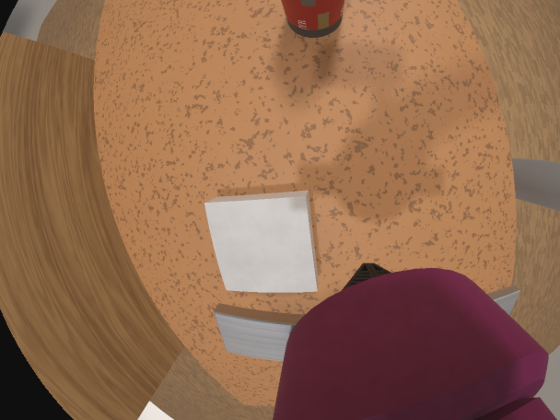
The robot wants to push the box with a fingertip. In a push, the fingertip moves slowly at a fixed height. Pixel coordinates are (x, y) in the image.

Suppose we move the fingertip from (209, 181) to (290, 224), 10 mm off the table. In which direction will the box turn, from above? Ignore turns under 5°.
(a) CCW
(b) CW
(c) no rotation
b
